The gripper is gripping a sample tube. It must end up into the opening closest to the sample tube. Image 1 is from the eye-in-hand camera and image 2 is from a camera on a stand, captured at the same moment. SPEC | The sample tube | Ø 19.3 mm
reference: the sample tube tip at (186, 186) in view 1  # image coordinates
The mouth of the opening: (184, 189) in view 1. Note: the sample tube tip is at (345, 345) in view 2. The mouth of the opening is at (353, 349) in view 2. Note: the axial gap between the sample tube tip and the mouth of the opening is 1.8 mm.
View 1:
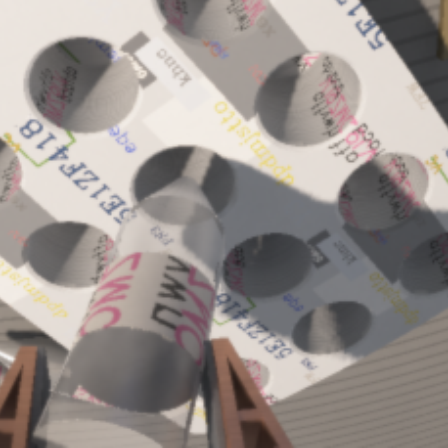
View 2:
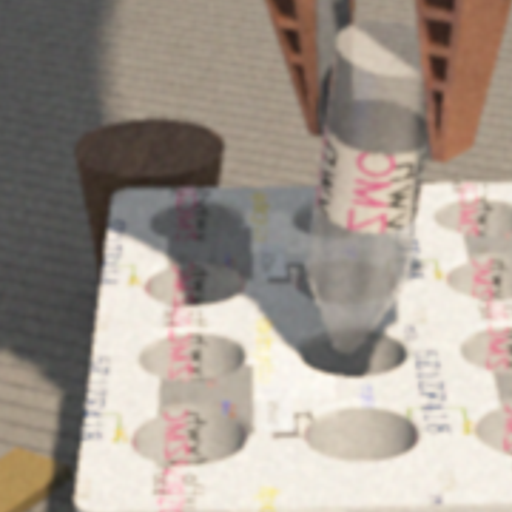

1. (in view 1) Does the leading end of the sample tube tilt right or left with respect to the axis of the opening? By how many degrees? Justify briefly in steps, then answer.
Leading end at (186, 186)
50 mm back along its center line: (133, 373)
If it were straight, that would be at (199, 389)
The difference has a component of 65.5 px left
At about 7.01 px/mm, that's 65.5 / 7.01 = 9.3 mm
Its tail end leans asin(9.3 / 50) = 11° that way, so its leading end points right
So: 11 degrees right
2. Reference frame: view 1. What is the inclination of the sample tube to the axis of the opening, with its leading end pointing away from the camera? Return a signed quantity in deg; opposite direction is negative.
+5
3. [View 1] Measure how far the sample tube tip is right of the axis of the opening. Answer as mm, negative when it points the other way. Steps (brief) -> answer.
Leading end at (186, 186), opening at (184, 189)
Gap along the axis ≈ 1.8 mm
Pushed straight in, it lands at (186, 180)
Its miss has a component of 2.1 px right
Scale that way ≈ 4.91 px/mm
Offset = 2.1 / 4.91 = 0.4 mm
So: +0.4
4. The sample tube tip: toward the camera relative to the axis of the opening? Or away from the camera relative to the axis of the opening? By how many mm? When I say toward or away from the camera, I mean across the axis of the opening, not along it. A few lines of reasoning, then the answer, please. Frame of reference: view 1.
View 1: leading end at (186, 186), opening at (184, 189)
View 2: leading end at (345, 345), opening at (353, 349)
Let g be the gap along the axis, d the offset away from view 1's camera, and s the offset to the right in view 1
s ≈ 0.4 mm
In view 1 it looks -0.7 mm out along the axis: 0.62 g + 0.79 d = -0.7
In view 2 it looks 0.8 mm out along the axis: 0.89 g + 0.4 d + 0.24 s = 0.8
Solving: g = 1.8 mm, d = -2.3 mm
So: 2.3 mm toward
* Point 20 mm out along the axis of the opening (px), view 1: (189, 256)
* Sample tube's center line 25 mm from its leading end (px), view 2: (361, 239)
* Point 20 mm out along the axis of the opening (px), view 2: (353, 256)
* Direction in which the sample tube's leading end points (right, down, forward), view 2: [-0.12, 0.86, 0.50]
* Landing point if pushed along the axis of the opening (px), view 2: (345, 354)
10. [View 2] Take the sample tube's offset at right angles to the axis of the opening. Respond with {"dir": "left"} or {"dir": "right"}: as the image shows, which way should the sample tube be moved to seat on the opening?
{"dir": "right"}
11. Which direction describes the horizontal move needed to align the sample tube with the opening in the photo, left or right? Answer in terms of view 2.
Right
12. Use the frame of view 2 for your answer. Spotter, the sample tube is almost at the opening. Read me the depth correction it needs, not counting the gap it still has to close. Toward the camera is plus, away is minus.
-1.7 mm
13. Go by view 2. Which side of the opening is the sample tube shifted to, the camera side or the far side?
The camera side, 1.7 mm.
